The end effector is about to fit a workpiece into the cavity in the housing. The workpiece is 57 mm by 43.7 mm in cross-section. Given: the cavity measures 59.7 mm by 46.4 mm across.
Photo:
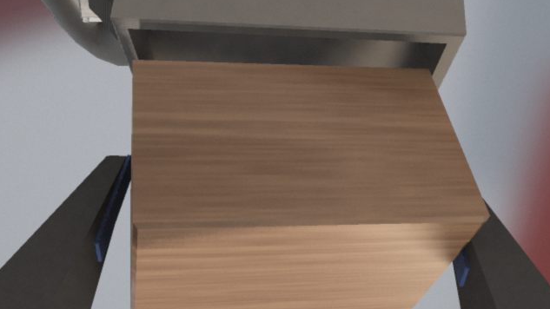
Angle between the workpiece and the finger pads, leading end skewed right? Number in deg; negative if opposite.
-11
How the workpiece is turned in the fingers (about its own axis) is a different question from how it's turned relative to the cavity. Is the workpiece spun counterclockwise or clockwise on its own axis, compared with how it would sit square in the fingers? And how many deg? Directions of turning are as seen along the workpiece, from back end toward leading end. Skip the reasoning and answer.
Clockwise, 10°
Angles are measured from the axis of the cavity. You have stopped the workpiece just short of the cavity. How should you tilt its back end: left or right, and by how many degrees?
Left, 11°
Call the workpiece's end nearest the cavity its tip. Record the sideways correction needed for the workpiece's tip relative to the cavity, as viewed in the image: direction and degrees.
Right, 11°
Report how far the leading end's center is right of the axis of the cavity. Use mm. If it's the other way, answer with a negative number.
-2.9
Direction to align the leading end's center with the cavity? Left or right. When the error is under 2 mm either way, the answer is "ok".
Right
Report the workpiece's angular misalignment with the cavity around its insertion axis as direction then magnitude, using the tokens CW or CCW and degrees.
CW 11
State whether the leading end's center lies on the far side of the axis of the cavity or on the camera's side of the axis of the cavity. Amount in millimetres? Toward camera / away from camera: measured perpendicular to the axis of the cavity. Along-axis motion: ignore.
Far side, 0.1 mm
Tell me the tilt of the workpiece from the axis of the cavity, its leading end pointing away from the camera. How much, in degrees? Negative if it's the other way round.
14
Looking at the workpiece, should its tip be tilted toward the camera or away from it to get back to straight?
toward
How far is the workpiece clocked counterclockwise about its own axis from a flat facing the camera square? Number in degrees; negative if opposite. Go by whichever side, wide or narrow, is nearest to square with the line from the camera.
-16
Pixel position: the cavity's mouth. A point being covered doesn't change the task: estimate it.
[282, 96]
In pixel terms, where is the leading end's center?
[266, 135]
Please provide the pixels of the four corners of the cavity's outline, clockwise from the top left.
[127, 28], [447, 43], [399, 147], [164, 134]
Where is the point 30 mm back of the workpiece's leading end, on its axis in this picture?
[288, 261]
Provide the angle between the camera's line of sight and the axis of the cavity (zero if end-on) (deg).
61°
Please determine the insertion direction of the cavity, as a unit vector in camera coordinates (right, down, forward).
[0.08, -0.90, 0.42]
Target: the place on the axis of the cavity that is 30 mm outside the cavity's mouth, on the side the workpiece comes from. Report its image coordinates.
[274, 227]
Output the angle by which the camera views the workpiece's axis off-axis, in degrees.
52°
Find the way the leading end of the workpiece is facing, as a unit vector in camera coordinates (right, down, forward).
[-0.12, -0.78, 0.62]
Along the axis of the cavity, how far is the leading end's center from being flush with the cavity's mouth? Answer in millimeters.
9.8 mm
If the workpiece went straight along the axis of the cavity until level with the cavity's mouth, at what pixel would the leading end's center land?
[269, 95]
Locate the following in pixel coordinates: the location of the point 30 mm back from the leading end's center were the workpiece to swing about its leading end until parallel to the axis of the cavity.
[256, 274]
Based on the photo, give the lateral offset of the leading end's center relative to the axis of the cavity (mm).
2.9 mm
